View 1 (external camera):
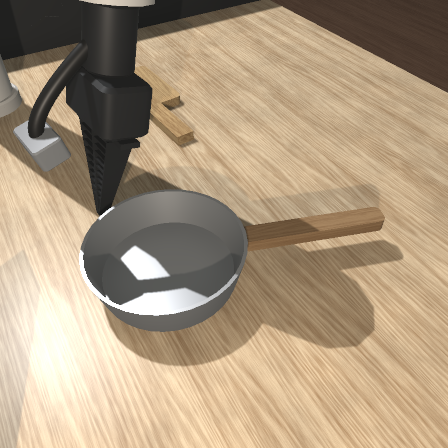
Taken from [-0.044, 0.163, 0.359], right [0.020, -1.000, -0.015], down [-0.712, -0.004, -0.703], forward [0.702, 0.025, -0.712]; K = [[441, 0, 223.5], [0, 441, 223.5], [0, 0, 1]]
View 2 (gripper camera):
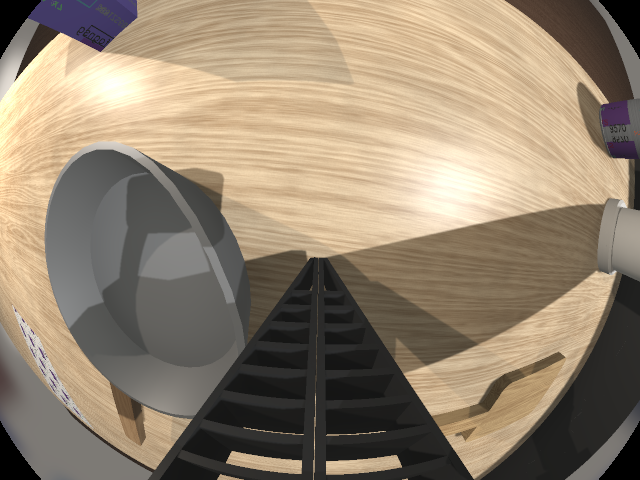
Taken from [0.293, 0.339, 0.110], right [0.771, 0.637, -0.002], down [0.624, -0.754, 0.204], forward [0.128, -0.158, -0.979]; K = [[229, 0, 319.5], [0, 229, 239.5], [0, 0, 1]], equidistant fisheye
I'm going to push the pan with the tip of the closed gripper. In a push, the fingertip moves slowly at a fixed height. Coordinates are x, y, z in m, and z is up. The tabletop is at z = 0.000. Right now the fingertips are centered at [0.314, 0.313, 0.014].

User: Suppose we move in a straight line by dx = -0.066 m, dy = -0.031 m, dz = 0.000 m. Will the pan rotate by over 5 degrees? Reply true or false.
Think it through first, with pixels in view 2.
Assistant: The push goes from [318, 268] to [175, 230].
In view 2, it goes mostly left.
The center of mass is at [136, 302].
The push's line passes above the center of mass.
Pushing left, above the center of mass, turns it counterclockwise.
Answer: true
